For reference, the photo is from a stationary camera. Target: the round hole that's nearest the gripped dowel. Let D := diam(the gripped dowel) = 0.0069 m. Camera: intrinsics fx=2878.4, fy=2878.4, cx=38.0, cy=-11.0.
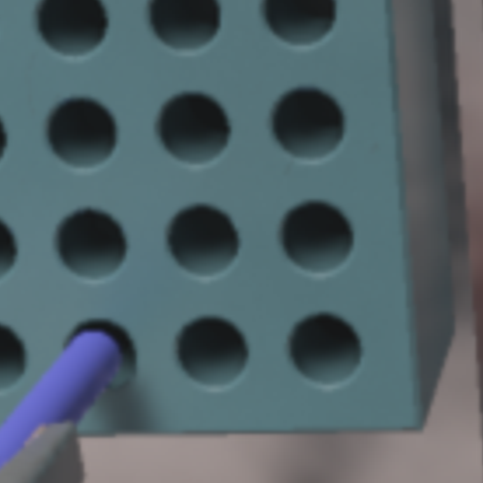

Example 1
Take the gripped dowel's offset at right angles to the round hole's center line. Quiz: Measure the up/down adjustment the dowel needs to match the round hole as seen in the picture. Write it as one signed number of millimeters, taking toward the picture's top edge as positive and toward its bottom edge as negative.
-0.8 mm
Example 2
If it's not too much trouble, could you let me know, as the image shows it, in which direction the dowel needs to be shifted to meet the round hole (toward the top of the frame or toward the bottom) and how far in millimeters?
Toward the bottom of the frame, 0.8 mm
